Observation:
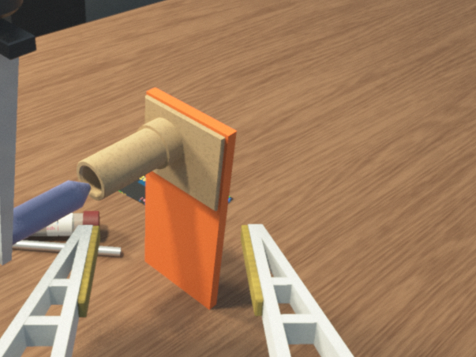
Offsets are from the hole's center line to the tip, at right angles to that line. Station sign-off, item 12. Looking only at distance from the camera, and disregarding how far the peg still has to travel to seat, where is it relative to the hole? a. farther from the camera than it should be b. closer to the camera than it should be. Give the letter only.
a

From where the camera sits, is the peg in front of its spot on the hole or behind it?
behind

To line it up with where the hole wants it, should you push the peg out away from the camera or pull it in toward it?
Pull in

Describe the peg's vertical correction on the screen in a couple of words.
Move it up

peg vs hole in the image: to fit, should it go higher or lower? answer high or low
high

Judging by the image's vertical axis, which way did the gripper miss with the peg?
Down
